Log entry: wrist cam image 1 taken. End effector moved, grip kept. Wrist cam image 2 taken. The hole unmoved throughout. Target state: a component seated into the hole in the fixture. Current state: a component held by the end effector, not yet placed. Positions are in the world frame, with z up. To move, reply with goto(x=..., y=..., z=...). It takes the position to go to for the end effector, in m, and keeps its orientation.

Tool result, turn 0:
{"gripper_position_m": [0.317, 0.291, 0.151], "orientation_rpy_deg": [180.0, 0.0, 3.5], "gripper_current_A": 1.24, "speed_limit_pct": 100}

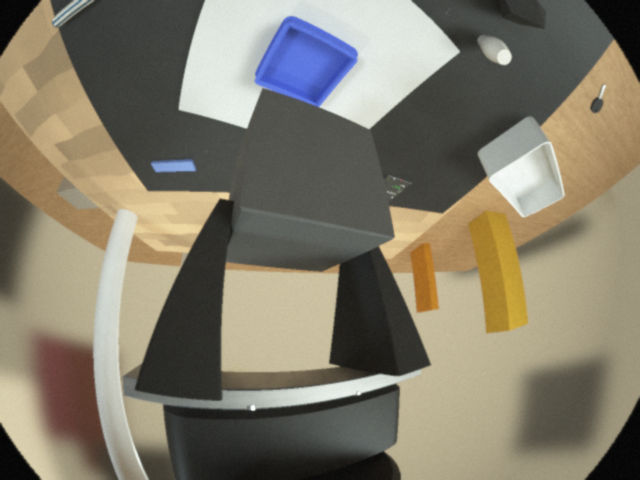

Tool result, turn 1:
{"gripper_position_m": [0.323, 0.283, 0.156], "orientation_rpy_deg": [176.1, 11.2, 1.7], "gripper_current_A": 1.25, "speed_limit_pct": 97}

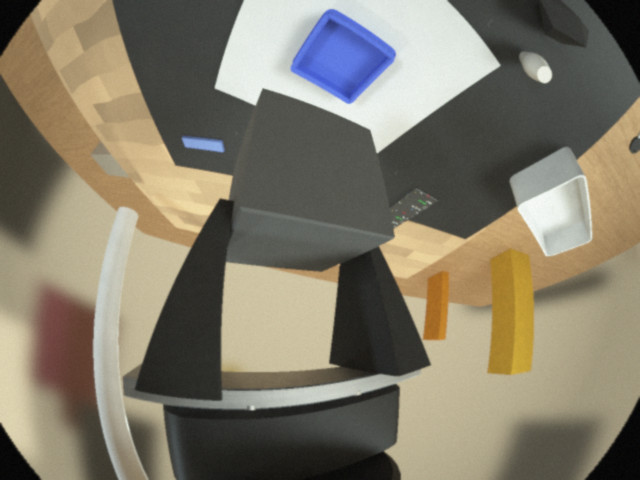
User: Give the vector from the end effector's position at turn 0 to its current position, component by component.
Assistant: [0.006, -0.008, 0.005]
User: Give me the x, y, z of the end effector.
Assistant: [0.323, 0.283, 0.156]
